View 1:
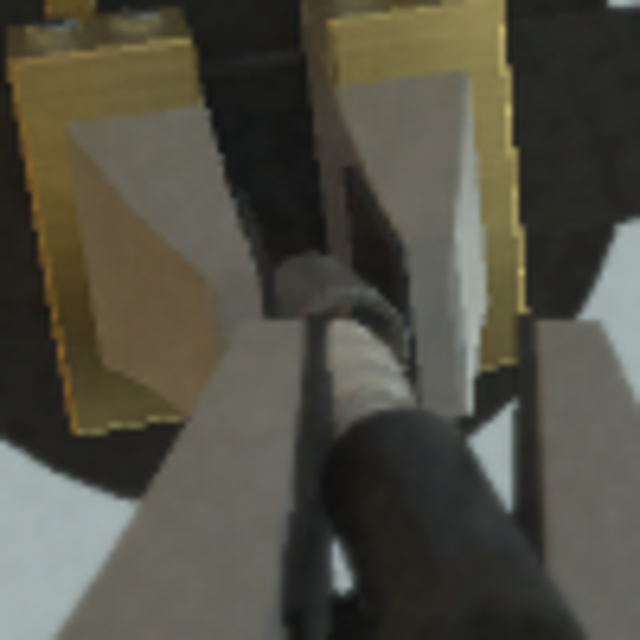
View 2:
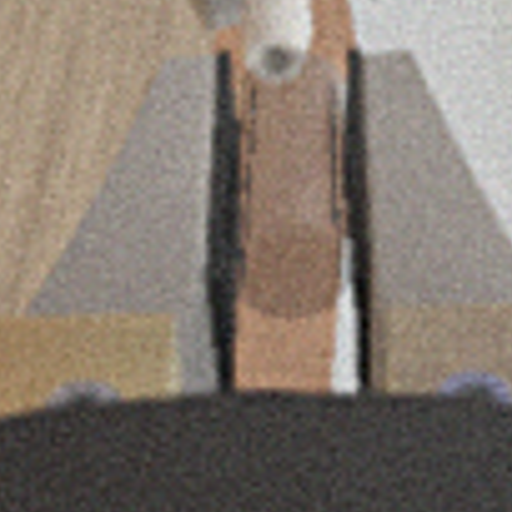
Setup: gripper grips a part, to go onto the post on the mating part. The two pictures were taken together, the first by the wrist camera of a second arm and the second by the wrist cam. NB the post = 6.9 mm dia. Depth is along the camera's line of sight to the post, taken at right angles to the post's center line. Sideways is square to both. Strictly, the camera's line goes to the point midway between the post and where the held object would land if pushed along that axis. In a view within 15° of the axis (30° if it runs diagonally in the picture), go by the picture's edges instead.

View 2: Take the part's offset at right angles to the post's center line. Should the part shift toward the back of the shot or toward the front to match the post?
Toward the back
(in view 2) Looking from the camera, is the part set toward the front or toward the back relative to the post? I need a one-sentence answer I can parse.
It is set toward the front.
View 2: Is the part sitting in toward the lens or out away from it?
in
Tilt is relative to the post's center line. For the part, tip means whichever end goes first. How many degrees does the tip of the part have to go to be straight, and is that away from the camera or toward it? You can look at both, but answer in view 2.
9.5°, toward the camera
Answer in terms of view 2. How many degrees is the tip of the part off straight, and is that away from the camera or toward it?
9.5°, away from the camera
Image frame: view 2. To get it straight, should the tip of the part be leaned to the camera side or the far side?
Lean it 9.5° to the camera side.
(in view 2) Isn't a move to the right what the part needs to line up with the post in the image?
No
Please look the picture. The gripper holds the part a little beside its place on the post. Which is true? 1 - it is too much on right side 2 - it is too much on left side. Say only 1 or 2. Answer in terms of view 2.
1
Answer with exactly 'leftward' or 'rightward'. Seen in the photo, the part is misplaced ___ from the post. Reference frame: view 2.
rightward
